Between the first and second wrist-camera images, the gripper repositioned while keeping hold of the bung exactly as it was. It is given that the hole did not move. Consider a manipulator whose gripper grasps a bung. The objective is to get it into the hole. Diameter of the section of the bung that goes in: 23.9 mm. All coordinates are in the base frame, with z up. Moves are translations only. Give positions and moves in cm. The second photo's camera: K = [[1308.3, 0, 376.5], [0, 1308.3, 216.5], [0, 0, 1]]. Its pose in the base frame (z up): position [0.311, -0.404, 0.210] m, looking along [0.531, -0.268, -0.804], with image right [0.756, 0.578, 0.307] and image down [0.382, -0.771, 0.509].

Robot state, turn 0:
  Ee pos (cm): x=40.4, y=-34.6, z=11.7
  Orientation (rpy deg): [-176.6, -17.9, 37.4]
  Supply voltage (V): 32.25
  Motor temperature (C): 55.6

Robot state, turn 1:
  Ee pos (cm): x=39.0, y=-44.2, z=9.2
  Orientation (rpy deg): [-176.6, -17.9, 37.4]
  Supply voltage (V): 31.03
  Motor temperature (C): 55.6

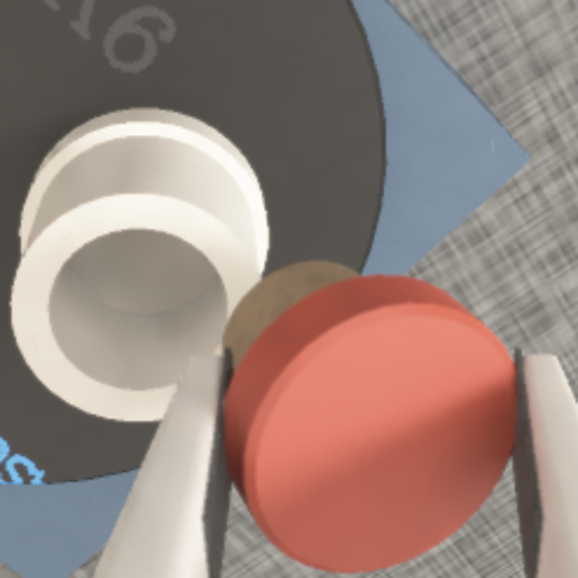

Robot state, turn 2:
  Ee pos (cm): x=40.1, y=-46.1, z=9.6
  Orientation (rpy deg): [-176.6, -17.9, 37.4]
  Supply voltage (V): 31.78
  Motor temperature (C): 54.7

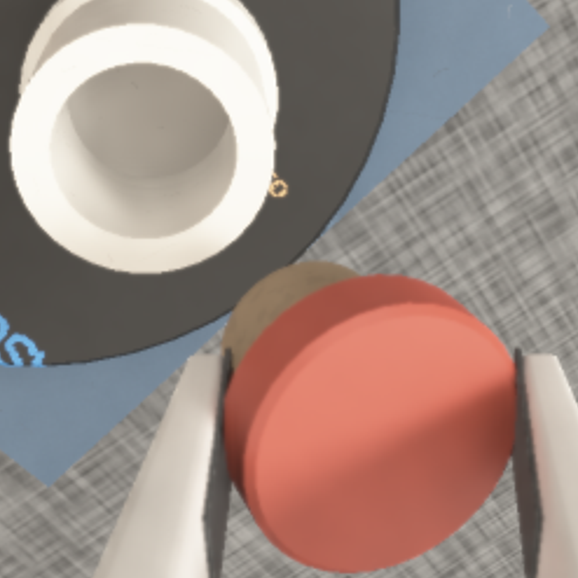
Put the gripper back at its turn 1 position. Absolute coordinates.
x=39.0, y=-44.2, z=9.2
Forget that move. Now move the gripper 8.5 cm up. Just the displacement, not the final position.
x=0.0, y=0.0, z=8.5
